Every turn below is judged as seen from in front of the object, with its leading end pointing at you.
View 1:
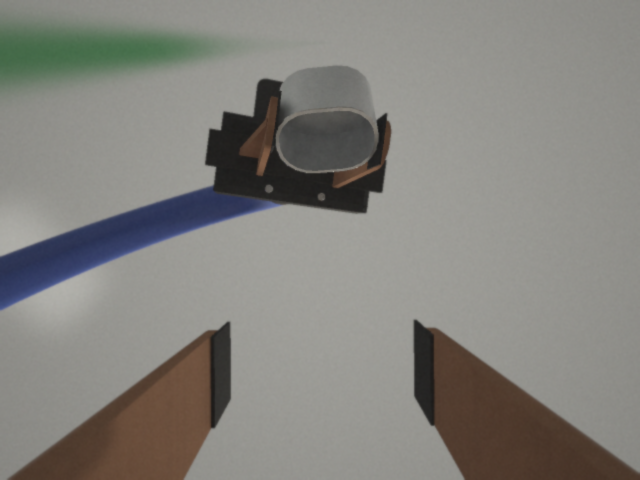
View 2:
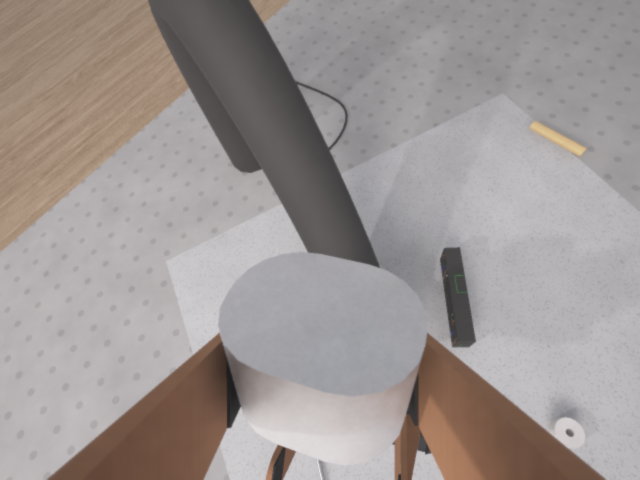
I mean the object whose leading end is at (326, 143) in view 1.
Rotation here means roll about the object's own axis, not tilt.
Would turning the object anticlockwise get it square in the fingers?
no
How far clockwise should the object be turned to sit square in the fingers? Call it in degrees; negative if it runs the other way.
+19
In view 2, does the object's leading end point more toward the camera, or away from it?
away
